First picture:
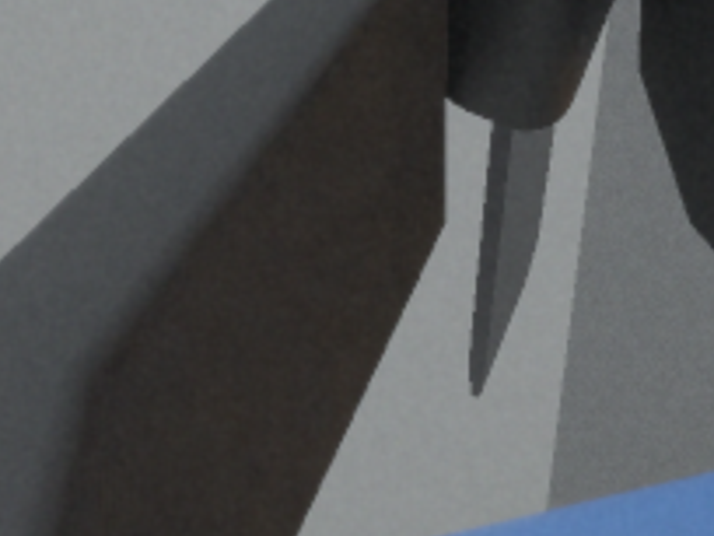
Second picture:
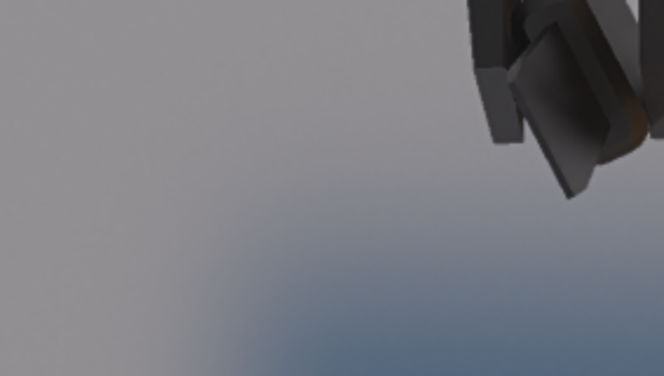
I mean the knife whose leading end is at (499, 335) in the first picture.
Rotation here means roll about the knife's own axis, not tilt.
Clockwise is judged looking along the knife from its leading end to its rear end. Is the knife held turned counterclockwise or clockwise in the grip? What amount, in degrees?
25° counterclockwise

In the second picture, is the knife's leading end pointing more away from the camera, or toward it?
toward

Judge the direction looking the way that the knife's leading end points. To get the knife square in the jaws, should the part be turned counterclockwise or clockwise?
counterclockwise
